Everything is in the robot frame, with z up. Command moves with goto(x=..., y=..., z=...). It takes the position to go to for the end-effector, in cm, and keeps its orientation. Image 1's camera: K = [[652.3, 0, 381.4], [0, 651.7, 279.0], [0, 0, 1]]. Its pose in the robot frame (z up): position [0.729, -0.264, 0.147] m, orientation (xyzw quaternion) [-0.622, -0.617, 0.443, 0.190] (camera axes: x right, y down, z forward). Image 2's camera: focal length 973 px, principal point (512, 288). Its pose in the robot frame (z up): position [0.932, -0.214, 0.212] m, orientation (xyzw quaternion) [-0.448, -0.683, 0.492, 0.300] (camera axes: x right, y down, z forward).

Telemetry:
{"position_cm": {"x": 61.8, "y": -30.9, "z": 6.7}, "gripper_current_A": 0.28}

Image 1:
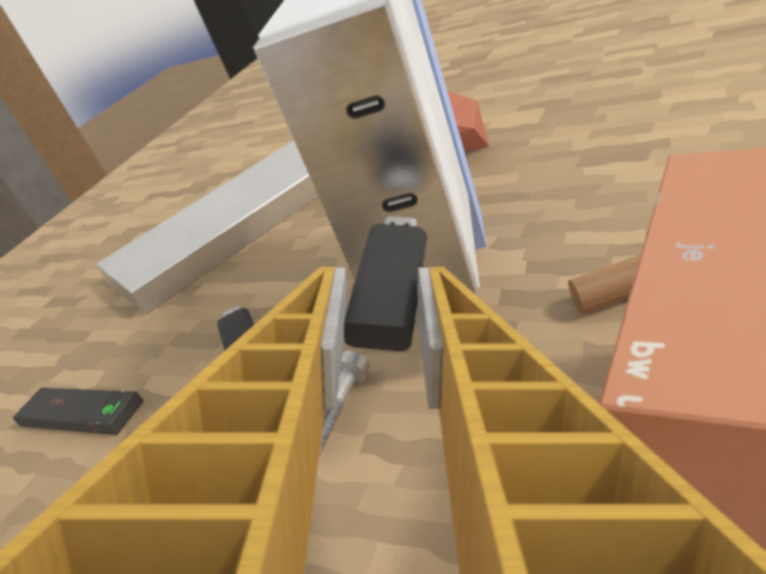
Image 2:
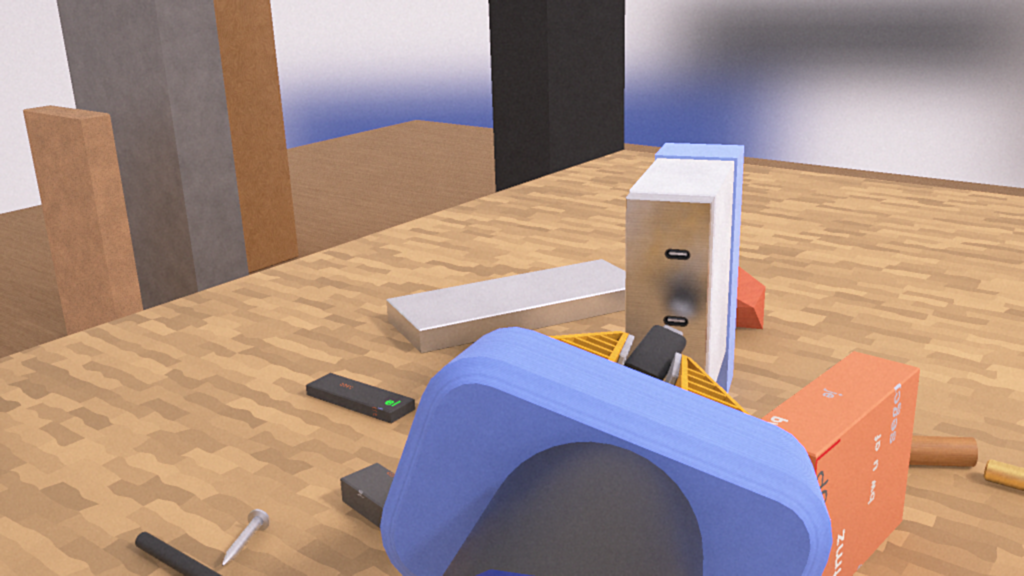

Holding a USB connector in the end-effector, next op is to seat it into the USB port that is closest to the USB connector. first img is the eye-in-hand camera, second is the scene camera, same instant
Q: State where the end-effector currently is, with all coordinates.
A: {"x": 61.8, "y": -30.9, "z": 6.7}
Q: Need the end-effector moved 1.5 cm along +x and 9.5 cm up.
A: goto(x=63.3, y=-30.9, z=16.2)
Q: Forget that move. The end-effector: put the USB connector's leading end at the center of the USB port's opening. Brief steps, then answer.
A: Now at {"x": 61.8, "y": -30.9, "z": 6.7}
Move by {"x": -0.9, "y": -0.2, "z": 0.0}
x: 61.8 - 0.9 = 60.9
y: -30.9 - 0.2 = -31.1
z: 6.7 + 0.0 = 6.7
So: goto(x=60.9, y=-31.1, z=6.7)
